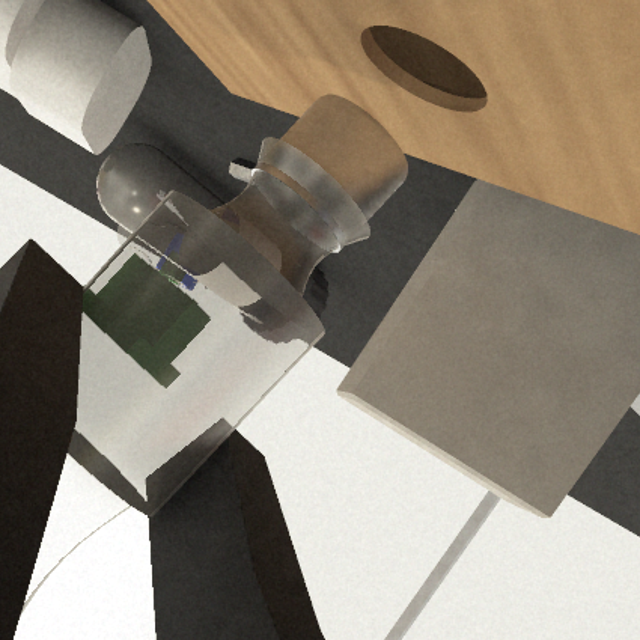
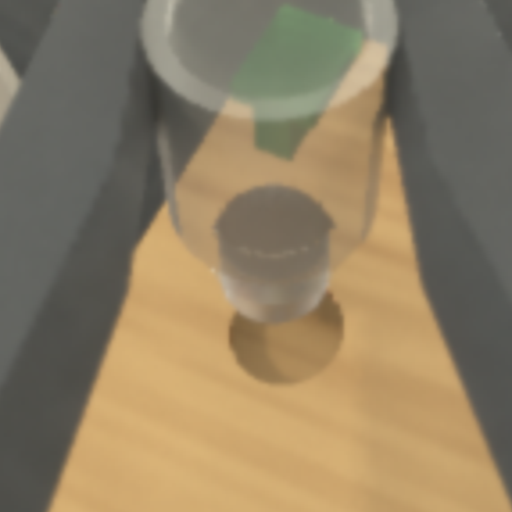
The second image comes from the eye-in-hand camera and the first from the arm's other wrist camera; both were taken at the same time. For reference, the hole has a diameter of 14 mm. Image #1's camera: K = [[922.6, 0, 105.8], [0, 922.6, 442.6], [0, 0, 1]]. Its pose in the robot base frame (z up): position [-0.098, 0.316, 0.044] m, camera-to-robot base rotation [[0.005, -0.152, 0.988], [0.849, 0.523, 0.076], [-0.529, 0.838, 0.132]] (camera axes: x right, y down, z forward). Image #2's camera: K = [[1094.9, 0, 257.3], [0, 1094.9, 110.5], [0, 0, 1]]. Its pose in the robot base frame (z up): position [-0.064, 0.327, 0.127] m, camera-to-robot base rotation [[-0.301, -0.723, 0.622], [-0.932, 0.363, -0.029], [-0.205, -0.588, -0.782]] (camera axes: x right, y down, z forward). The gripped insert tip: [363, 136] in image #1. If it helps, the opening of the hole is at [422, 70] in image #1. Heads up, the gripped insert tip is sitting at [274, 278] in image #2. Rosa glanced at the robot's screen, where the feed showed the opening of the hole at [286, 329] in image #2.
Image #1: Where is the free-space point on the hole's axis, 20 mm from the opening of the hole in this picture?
[308, 246]

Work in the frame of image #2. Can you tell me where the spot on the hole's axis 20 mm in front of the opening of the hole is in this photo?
[251, 247]

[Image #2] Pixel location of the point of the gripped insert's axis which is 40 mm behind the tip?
[269, 45]

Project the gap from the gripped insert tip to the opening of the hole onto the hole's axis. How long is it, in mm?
7.4 mm

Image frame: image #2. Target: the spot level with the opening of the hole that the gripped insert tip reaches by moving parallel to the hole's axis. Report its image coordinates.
[286, 306]

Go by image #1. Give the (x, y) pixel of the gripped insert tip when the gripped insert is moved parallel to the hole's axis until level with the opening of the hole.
[405, 71]

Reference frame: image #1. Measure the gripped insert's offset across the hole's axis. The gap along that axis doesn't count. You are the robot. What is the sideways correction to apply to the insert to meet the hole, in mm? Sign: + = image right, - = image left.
+1.3 mm

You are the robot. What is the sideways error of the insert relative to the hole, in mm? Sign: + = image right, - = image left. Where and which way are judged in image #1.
-1.3 mm

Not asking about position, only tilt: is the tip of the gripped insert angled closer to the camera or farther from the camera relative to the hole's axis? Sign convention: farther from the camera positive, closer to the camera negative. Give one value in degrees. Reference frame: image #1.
+2.9

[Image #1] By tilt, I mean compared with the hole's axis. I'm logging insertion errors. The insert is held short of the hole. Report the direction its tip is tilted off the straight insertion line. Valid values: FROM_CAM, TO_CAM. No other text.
FROM_CAM

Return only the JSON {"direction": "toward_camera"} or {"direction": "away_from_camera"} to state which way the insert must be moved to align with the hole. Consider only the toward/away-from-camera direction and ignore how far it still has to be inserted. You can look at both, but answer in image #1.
{"direction": "toward_camera"}

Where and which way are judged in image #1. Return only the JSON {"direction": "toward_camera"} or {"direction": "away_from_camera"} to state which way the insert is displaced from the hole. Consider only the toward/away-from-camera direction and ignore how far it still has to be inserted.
{"direction": "away_from_camera"}
